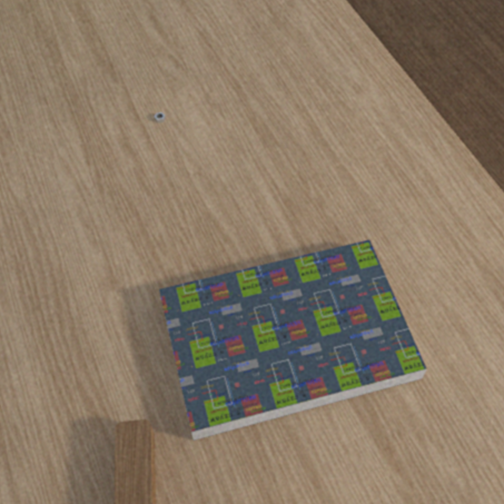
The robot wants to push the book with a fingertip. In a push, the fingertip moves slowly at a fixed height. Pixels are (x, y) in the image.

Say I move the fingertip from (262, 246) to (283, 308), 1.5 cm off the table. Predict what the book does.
It slides along with almost no turn.
